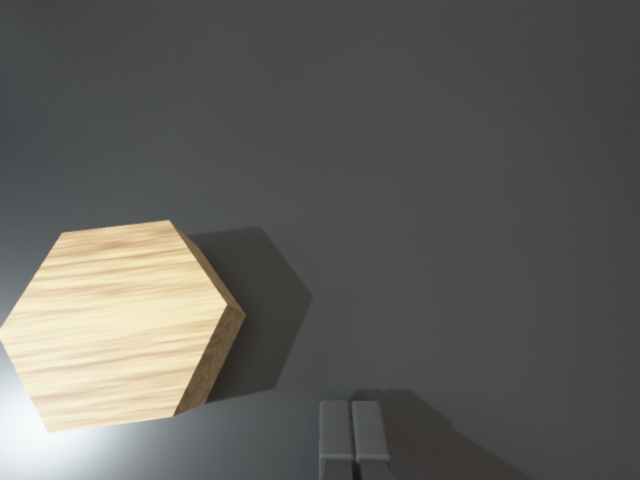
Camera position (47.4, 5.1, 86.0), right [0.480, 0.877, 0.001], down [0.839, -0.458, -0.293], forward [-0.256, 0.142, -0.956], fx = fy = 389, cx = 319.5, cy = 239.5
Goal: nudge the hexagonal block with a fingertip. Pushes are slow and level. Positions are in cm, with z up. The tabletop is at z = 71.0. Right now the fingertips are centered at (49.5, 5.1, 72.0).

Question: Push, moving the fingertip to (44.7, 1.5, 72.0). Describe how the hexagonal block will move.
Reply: It slides along with almost no turn.
